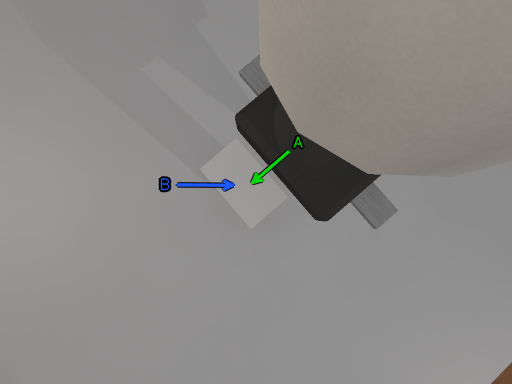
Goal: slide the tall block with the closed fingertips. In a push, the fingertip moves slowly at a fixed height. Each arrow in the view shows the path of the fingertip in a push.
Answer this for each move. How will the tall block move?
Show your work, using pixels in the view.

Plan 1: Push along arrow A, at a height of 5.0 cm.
Center of mass: (246, 189)
Path: (288, 151) to (252, 182)
The push is 5.0 cm up, and the edge of the base is 1.2 cm past the center of mass.
Tipping takes table friction over about 0.2, and most tables have more.
Answer: It starts to tip over.
